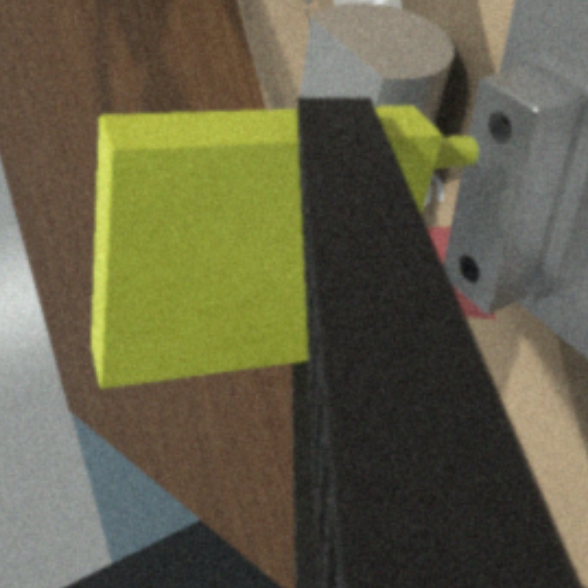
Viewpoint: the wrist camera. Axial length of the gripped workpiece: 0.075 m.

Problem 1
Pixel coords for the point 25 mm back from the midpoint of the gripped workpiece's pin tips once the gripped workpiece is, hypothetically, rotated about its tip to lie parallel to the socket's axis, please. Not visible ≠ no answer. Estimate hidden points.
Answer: (356, 264)
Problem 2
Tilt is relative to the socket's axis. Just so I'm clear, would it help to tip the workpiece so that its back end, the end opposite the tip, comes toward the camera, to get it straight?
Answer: Yes
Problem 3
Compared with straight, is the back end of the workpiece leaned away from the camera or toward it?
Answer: Away from the camera
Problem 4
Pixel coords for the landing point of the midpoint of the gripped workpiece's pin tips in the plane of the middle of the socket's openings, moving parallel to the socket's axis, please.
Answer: (495, 211)
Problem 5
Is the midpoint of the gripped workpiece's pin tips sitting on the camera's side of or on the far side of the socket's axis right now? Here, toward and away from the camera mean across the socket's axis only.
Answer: camera's side
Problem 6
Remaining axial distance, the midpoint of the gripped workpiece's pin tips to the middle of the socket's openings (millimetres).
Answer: 13 mm
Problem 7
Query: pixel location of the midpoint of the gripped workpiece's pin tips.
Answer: (449, 229)
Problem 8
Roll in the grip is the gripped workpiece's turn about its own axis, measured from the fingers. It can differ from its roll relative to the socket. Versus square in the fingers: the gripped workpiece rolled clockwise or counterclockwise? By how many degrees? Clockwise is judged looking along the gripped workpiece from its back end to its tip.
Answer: 1° counterclockwise
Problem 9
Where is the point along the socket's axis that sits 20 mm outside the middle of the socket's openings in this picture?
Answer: (415, 227)
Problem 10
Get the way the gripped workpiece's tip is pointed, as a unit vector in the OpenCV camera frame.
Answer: [0.95, -0.04, 0.32]
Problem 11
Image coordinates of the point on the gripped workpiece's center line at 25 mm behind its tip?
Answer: (343, 238)
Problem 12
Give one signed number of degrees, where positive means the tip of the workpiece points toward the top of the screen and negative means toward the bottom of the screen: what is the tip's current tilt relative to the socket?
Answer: -14
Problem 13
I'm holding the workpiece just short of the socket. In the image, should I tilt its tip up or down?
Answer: Up
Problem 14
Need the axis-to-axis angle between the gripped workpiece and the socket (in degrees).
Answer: 15
